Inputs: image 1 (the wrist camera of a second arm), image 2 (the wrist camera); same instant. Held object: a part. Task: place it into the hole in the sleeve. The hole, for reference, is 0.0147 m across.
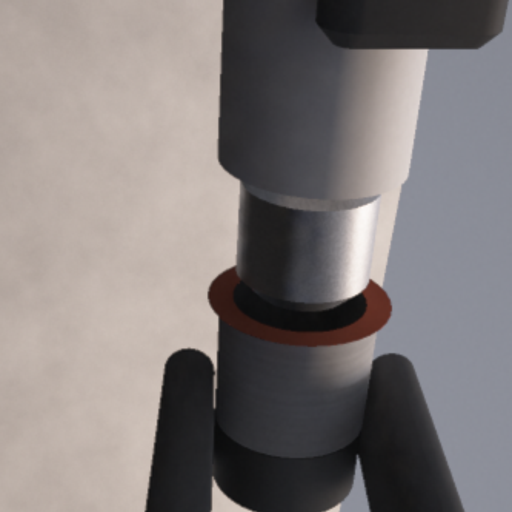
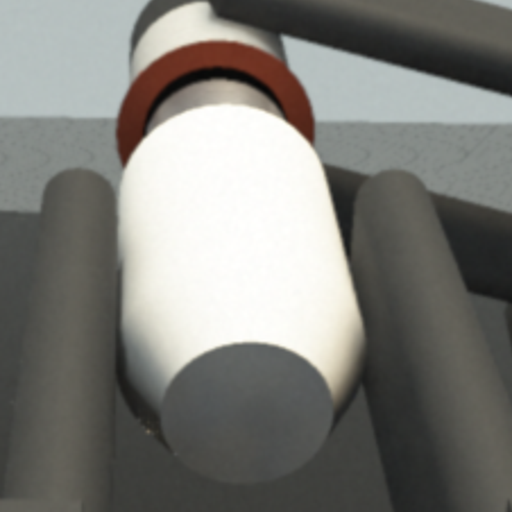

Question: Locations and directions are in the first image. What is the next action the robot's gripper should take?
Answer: It's lined up and straight, so push it straight in.
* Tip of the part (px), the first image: [300, 288]
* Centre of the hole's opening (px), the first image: [300, 298]
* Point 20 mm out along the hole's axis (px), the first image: [317, 112]
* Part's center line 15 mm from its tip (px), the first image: [314, 151]
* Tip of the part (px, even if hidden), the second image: [216, 139]
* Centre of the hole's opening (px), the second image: [215, 134]
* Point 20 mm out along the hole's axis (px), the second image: [226, 226]
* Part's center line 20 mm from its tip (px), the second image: [226, 233]
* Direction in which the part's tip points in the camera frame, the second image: [-0.04, -0.51, 0.86]
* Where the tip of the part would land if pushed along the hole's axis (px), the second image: [215, 134]
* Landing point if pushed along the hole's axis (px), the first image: [300, 298]
